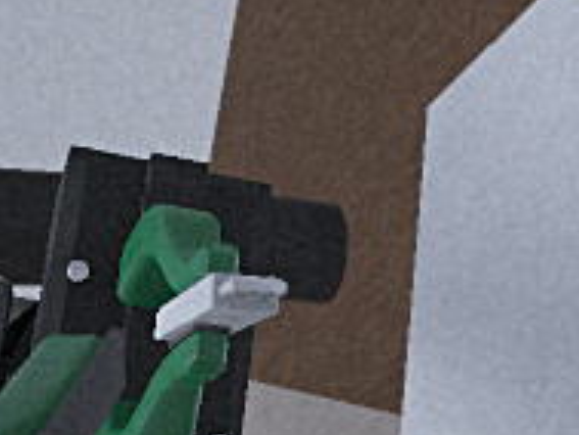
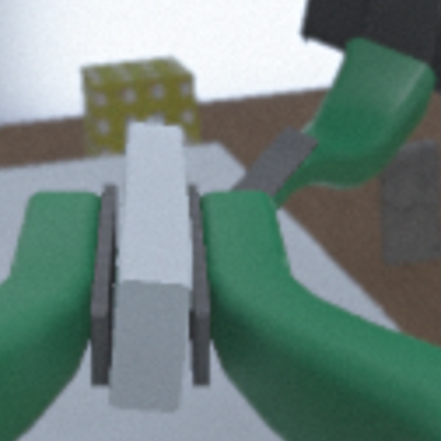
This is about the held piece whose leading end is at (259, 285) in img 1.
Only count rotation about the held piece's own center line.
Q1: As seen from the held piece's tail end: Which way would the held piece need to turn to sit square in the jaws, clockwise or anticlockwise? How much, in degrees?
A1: 5° anticlockwise

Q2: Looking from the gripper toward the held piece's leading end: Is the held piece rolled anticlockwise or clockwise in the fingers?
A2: Clockwise

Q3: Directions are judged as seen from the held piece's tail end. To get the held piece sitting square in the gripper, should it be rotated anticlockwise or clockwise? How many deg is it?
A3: 5° anticlockwise
